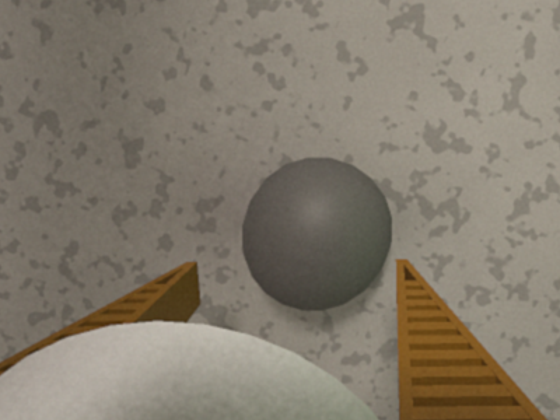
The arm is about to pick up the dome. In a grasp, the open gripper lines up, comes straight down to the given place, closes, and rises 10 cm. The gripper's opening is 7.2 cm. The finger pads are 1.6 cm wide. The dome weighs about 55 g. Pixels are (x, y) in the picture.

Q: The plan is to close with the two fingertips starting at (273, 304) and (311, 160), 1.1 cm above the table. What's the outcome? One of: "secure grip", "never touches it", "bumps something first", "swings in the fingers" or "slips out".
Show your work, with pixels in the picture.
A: Way in: clear.
The fingers overlap it by 2.4 cm from their tips.
Width at the pads: 6.6 cm
Once gripped, the pads press on it about 20° from head-on.
Weight: about 55 g
Center of mass: (314, 241), 1.1 cm horizontally from the middle of where it's gripped
The pads can hold that.
Answer: secure grip
